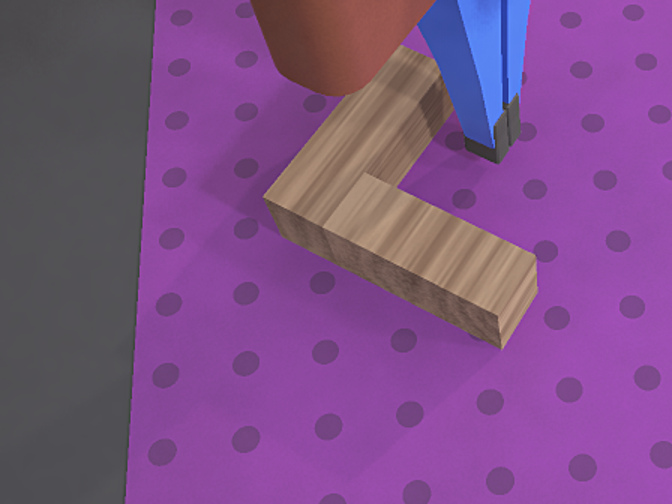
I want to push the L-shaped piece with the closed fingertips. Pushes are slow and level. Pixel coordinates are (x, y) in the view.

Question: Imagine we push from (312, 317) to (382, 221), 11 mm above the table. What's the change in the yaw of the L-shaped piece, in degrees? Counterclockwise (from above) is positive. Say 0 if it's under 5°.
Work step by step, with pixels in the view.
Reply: In the view, it goes mostly up.
The center of mass is at (395, 199).
The push's line passes through the center of mass.
Pushing up, through the center of mass, slides it with almost no turn.
Answer: 0
